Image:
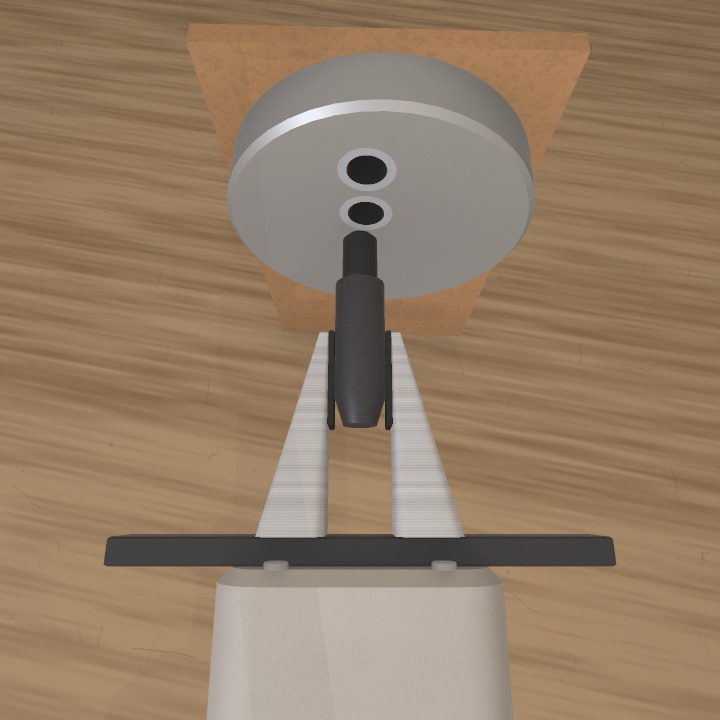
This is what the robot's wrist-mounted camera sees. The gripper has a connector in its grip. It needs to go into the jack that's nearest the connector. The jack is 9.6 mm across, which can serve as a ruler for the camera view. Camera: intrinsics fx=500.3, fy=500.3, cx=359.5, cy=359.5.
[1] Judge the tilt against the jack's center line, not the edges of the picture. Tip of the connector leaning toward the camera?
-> Yes
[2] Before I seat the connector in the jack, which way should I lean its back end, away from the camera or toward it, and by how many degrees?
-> Toward the camera, by 5 degrees.
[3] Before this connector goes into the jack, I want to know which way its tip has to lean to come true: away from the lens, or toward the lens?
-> Away from the lens
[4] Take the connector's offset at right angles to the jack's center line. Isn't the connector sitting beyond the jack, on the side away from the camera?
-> Yes
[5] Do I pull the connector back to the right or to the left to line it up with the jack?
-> right
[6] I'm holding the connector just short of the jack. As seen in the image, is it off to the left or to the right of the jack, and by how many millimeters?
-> To the left, 1.3 mm
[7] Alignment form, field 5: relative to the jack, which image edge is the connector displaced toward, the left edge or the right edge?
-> Left edge
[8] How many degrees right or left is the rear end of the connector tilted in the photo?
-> 2° right.
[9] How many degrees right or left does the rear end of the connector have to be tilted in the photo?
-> 2° left.
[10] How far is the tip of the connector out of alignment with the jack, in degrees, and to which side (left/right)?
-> 2 degrees, left
